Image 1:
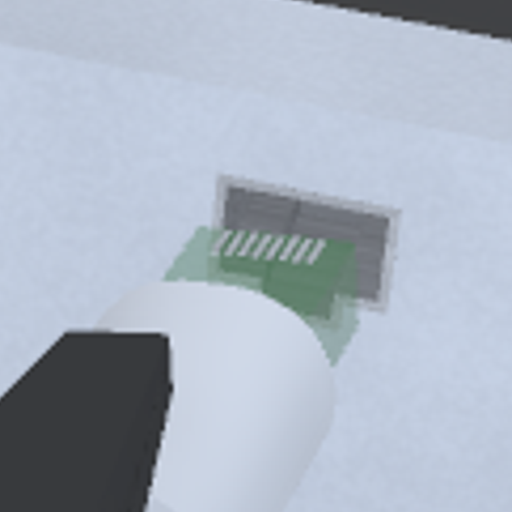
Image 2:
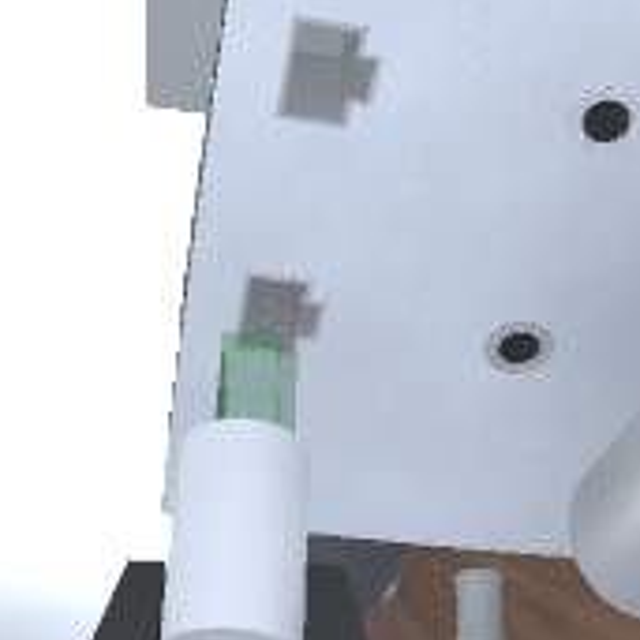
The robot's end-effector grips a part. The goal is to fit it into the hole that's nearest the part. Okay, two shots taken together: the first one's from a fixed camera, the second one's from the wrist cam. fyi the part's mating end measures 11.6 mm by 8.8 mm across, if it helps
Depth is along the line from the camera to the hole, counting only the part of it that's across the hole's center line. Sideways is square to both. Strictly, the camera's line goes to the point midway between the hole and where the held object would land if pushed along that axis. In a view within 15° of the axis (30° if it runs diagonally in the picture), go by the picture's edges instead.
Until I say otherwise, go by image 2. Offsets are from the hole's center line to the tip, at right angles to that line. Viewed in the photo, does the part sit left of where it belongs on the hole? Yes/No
Yes
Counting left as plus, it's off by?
2.1 mm
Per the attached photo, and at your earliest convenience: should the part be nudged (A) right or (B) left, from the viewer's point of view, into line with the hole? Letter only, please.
A
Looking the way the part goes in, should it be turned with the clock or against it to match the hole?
With it
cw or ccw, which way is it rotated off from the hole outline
ccw
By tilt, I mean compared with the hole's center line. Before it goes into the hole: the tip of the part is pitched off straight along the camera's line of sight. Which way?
Toward the lens
